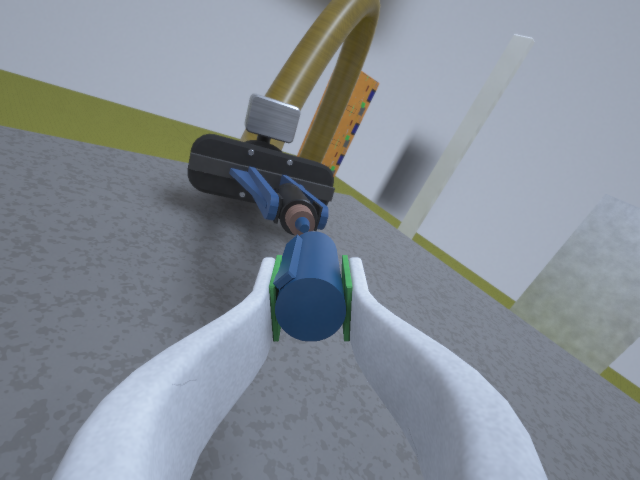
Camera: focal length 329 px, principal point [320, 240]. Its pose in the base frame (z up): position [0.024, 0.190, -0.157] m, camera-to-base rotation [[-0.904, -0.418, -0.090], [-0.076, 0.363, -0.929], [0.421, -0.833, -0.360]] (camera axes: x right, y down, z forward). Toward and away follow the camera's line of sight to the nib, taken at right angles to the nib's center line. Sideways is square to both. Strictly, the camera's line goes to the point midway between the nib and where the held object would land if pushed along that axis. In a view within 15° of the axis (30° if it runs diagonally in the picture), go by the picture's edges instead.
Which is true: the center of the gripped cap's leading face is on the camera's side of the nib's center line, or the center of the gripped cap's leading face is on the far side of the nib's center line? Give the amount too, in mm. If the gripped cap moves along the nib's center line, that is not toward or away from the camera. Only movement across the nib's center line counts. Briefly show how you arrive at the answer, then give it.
Leading end at [313, 253], nib at [304, 228]
Gap along the axis ≈ 25.7 mm
Pushed straight on, it lands at [304, 234]
Its miss has a component of 4.6 px away from the camera
Scale that way ≈ 2.14 px/mm
Offset = 4.6 / 2.14 = 2.1 mm
Answer: 2.1 mm to the far side
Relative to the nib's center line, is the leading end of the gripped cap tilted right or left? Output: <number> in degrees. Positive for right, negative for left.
+9
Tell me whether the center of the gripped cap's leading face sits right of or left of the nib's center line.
left
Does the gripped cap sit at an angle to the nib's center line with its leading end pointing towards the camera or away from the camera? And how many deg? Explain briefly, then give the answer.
Leading end at [313, 253]
30 mm back along its center line: [311, 287]
If it were straight, that would be at [331, 288]
The difference has a component of 9.4 px towards the camera
At about 3.12 px/mm, that's 9.4 / 3.12 = 3.0 mm
Its back end leans asin(3.0 / 30) = 6° that way, so its leading end points away from the camera
Answer: 6° away
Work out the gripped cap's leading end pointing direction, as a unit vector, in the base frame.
[0.03, -0.99, -0.11]
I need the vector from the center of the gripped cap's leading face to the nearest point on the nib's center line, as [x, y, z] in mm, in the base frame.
[0.8, -0.2, 2.3]
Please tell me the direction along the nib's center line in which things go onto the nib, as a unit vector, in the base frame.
[0.21, -0.96, -0.17]
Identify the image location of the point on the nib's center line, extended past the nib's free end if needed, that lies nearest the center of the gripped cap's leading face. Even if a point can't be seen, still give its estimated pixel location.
[314, 247]
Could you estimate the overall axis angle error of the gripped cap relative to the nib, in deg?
11
